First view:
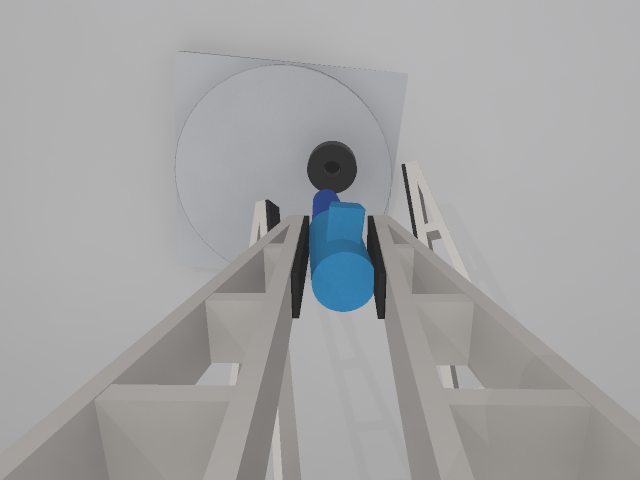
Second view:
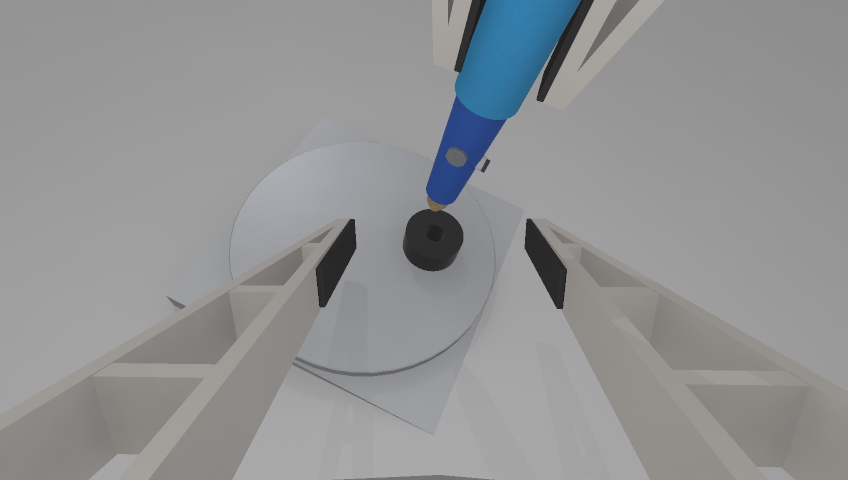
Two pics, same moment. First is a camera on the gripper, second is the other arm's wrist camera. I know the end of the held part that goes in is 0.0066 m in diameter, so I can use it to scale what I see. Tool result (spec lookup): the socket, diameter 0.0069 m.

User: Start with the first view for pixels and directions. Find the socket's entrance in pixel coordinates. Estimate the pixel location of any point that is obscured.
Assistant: (331, 169)
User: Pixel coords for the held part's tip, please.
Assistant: (324, 196)
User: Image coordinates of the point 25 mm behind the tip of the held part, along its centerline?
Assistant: (328, 214)
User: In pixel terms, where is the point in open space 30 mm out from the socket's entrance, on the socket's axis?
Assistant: (330, 188)
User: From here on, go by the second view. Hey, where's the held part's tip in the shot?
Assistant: (434, 207)
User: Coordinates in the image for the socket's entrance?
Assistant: (434, 233)
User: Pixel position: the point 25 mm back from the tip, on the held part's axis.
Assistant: (459, 153)
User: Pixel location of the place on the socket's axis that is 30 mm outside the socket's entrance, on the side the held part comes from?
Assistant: (453, 180)
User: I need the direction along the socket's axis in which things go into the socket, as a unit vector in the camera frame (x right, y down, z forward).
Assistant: [-0.16, 0.51, 0.85]
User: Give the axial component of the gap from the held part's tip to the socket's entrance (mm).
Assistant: 21.3
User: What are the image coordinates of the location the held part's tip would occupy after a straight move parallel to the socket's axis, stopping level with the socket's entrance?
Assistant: (423, 242)
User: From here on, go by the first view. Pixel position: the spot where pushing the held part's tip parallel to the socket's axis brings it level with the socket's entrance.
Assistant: (325, 182)
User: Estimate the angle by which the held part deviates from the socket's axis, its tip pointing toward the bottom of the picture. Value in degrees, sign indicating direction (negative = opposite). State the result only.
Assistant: 1
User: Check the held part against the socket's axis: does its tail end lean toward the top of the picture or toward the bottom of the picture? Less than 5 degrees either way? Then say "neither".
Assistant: neither
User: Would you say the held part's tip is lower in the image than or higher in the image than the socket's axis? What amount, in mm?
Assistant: 5.4 mm lower
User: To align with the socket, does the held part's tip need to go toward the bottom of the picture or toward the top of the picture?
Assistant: Up
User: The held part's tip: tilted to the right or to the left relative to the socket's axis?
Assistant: Left
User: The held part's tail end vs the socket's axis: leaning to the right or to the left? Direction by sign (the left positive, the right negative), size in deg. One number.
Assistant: -5
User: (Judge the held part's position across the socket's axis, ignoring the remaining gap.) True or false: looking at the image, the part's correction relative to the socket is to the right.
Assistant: True
